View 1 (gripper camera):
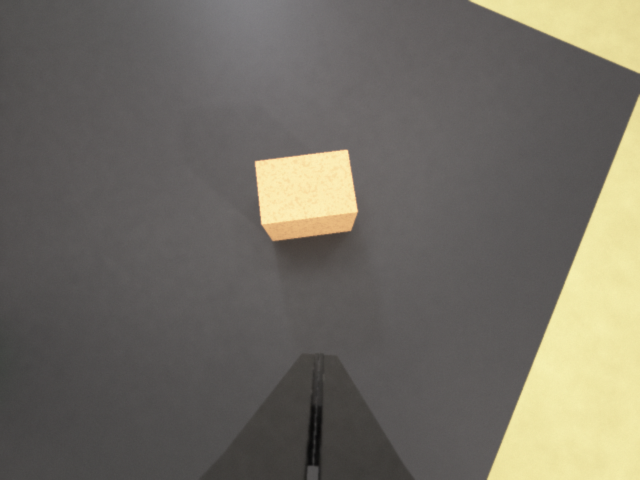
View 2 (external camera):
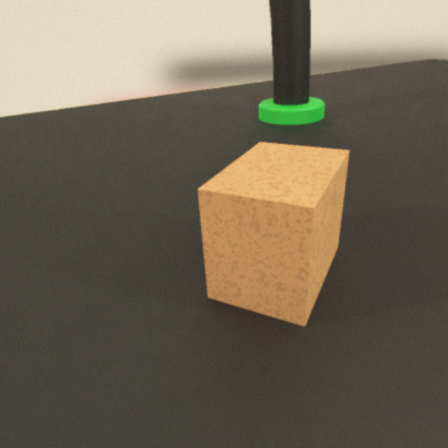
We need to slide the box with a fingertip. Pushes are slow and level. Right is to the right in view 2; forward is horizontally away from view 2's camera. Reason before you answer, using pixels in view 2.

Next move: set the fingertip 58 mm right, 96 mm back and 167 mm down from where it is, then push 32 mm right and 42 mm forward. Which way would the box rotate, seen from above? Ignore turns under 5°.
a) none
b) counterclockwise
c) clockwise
Center of mass: (279, 222)
Path: (193, 294) to (258, 240)
Looking along the push, its line passes 10 mm left of the center of mass.
Pushing on the left turns it clockwise.
Answer: c
